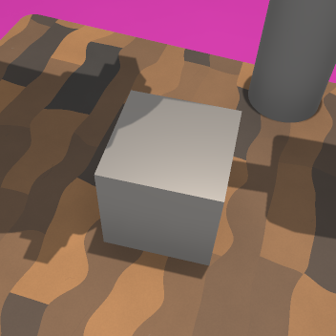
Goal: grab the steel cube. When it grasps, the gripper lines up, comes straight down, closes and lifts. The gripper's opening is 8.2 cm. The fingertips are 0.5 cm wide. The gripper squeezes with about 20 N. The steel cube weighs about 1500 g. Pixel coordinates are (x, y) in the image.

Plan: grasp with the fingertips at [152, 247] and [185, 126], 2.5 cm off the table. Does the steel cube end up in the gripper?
Yes
